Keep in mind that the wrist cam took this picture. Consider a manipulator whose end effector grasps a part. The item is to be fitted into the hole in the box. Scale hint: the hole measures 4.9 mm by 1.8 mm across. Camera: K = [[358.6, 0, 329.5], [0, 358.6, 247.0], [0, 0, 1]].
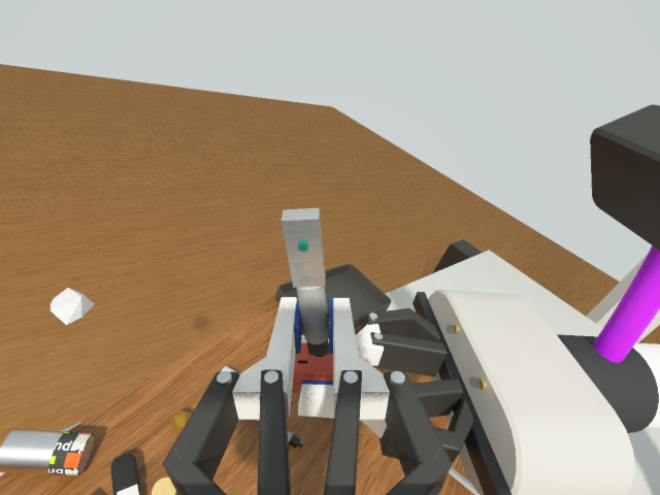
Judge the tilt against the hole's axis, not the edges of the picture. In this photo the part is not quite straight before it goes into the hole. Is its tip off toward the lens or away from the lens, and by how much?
Away from the lens, 7°
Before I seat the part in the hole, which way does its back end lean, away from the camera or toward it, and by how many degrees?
Toward the camera, by 7 degrees.
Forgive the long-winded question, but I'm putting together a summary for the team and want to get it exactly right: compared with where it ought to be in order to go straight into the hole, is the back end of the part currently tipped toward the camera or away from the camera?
Toward
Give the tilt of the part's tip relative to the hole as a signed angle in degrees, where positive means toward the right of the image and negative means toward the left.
+7°
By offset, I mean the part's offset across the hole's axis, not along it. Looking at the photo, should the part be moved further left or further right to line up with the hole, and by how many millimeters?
Further left, 7.8 mm
